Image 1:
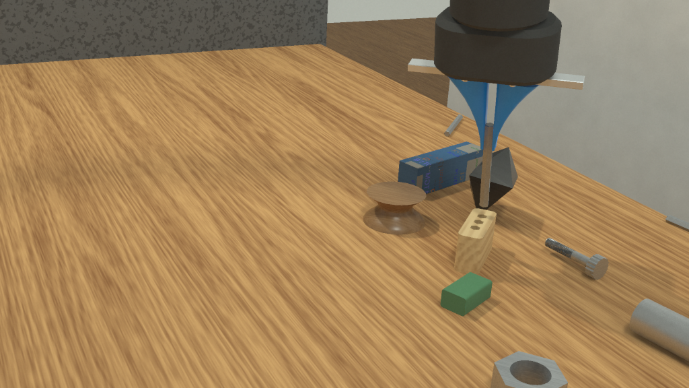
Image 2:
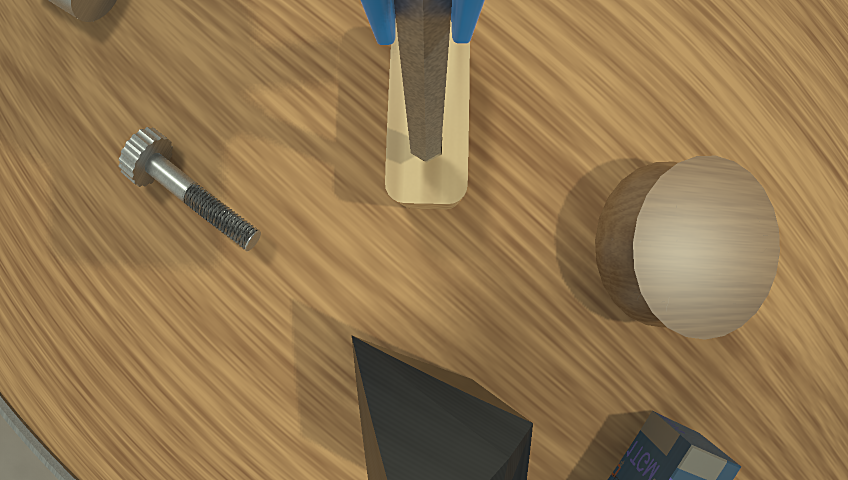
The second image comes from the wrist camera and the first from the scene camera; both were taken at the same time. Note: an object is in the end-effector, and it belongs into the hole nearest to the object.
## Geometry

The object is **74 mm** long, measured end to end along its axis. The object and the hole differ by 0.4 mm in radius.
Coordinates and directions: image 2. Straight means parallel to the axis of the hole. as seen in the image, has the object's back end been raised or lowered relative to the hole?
it's been raised.

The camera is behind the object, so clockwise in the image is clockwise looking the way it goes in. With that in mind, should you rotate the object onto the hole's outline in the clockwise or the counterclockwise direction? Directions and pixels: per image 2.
Rotate it in the clockwise direction.

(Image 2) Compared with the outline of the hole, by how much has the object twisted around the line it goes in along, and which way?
Anticlockwise, 3°.

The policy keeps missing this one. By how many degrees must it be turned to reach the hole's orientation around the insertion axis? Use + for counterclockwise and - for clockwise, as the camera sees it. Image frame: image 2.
-3°

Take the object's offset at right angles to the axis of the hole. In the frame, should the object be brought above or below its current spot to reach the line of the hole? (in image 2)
Above

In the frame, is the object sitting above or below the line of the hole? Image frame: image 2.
Below
